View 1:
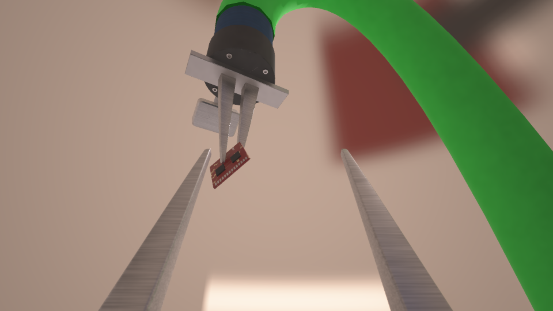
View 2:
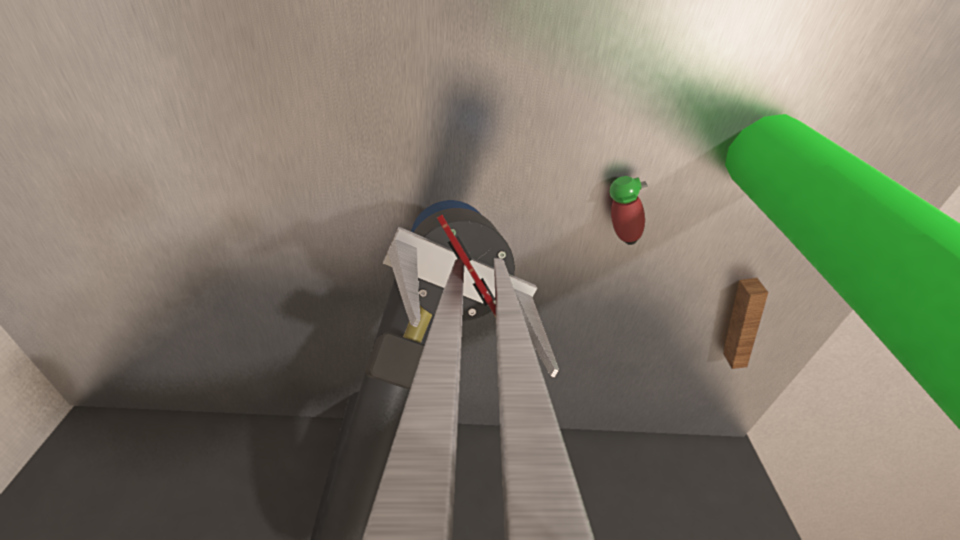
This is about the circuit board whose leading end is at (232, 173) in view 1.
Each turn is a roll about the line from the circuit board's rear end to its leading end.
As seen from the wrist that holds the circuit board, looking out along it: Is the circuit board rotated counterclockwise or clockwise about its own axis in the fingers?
Counterclockwise
